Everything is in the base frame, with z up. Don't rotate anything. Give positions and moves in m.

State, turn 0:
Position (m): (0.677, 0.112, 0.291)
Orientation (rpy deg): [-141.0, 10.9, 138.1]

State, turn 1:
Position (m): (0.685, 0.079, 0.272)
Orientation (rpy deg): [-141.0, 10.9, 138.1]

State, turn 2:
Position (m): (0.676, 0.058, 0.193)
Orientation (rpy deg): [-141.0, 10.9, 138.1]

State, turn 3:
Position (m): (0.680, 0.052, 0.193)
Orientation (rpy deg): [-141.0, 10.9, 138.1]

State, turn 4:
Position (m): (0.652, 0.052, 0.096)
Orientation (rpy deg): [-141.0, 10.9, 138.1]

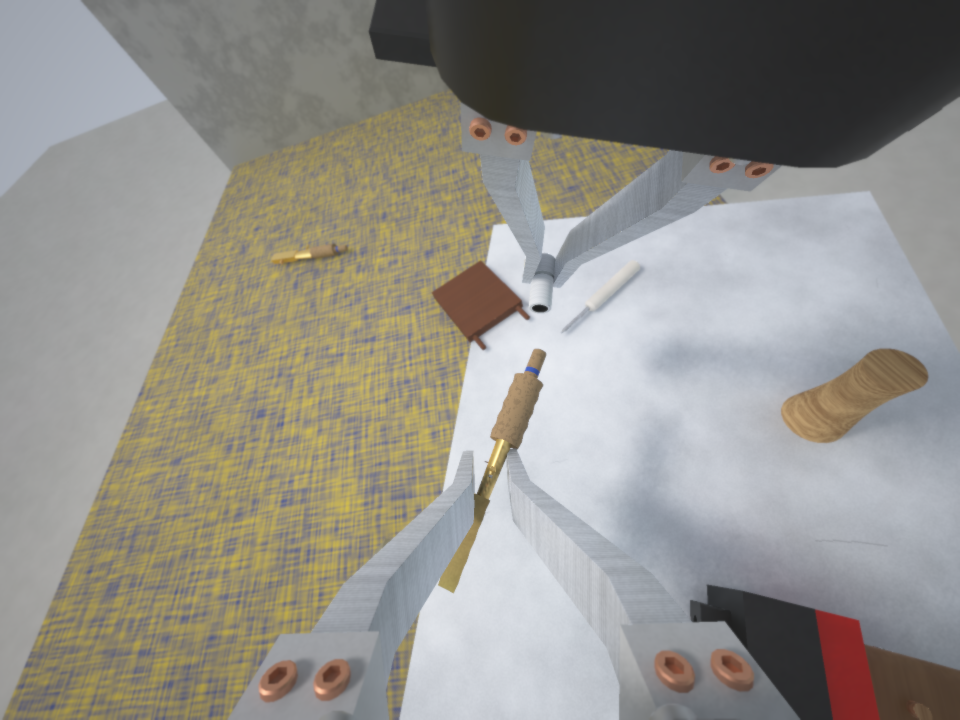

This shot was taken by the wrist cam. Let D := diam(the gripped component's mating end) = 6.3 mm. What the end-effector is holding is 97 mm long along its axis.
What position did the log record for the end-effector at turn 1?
(0.685, 0.079, 0.272)
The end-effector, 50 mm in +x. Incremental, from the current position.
(0.050, 0.000, 0.000)
